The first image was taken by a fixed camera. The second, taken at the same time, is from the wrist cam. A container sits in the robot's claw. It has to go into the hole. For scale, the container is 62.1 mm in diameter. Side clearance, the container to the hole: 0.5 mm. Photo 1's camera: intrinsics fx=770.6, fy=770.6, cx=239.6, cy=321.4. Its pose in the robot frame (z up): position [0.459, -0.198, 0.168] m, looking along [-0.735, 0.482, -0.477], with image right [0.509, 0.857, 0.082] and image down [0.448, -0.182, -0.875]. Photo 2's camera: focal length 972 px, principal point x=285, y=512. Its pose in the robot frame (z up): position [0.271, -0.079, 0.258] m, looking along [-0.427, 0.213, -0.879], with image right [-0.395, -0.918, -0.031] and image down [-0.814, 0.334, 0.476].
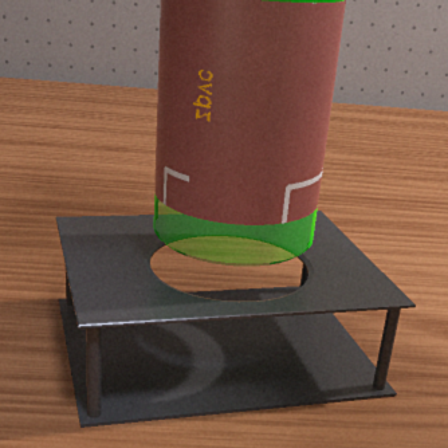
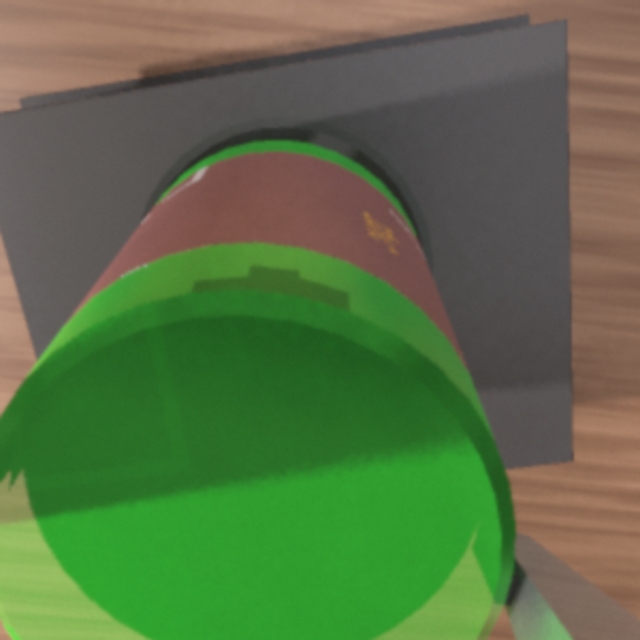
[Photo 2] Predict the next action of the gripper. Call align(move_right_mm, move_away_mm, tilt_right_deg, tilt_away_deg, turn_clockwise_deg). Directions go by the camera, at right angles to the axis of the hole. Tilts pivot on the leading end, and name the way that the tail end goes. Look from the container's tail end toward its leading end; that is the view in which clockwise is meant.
align(0.4, -0.2, 0, 0, 0)

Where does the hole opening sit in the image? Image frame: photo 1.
x=229, y=263

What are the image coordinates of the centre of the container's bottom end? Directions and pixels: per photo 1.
x=233, y=235

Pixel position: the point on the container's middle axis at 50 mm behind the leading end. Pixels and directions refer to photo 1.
x=244, y=106

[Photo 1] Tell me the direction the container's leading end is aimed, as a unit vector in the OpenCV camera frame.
[-0.08, 0.88, 0.48]

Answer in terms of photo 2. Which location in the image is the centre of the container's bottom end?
x=278, y=293

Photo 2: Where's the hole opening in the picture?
x=282, y=277

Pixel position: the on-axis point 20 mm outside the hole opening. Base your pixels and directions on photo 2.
x=279, y=303

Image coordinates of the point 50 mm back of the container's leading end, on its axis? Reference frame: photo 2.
x=267, y=375

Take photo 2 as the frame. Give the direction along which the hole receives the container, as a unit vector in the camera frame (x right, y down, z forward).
[0.03, -0.48, 0.88]

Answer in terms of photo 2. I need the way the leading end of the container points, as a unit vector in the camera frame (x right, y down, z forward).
[0.03, -0.48, 0.88]

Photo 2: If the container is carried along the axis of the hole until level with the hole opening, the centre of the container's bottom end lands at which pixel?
x=280, y=278

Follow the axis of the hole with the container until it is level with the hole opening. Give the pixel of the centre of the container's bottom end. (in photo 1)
x=230, y=263
